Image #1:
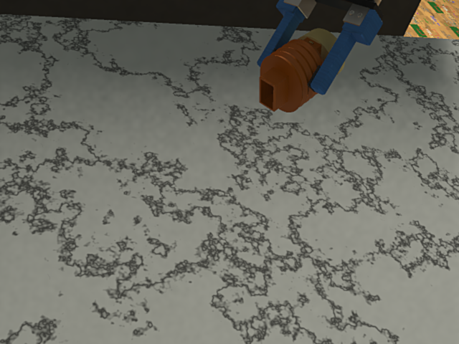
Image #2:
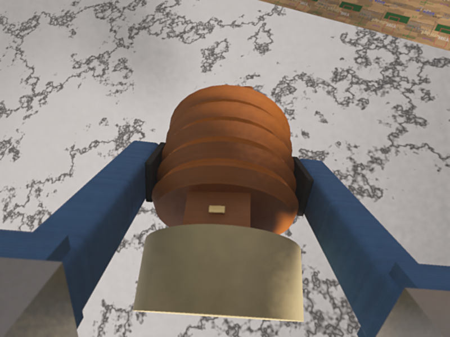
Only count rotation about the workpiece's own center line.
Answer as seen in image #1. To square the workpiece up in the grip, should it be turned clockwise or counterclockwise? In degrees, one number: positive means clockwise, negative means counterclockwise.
-9
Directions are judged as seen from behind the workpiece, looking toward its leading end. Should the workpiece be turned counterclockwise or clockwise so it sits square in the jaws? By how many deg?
9 deg clockwise
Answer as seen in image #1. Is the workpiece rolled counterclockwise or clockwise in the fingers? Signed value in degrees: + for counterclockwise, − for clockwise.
-9
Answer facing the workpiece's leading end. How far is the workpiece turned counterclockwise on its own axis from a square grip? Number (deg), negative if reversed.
-9
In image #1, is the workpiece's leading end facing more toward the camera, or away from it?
toward
